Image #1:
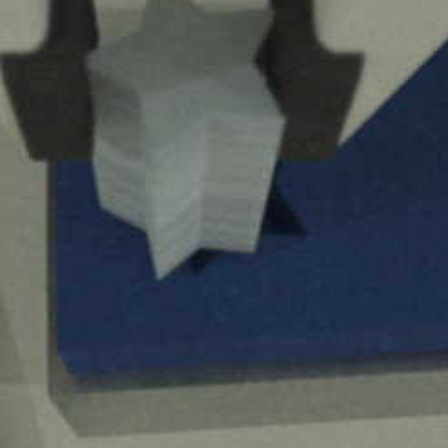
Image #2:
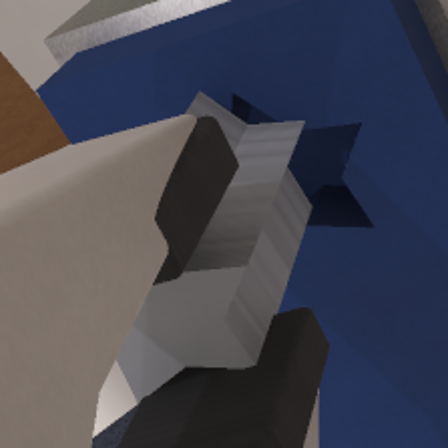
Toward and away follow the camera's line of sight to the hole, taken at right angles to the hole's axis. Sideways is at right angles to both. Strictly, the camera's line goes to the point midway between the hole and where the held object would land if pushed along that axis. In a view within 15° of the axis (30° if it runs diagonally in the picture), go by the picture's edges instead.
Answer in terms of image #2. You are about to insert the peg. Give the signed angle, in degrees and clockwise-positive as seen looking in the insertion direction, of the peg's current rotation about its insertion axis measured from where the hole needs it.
+3.7°
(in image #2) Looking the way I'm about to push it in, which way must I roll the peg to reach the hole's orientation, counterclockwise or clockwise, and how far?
Counterclockwise, 3.7°.
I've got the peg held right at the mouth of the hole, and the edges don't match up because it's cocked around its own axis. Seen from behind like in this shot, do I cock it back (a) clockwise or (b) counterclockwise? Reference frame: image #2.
b
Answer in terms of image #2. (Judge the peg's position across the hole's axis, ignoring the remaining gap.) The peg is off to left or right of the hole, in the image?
Left
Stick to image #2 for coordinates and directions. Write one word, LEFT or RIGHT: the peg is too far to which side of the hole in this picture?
LEFT
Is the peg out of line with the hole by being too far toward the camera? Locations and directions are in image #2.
Yes
